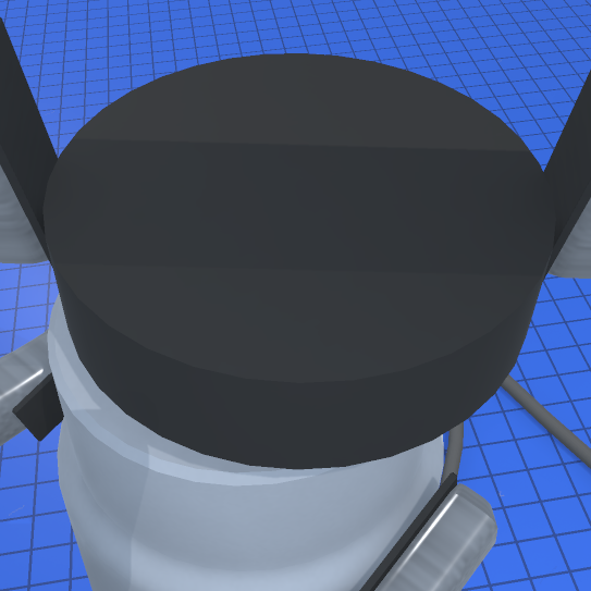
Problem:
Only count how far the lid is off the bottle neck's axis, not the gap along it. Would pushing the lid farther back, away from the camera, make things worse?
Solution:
No
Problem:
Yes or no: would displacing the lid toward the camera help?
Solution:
No
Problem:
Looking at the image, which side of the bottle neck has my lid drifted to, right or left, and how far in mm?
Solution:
Right, 5.8 mm
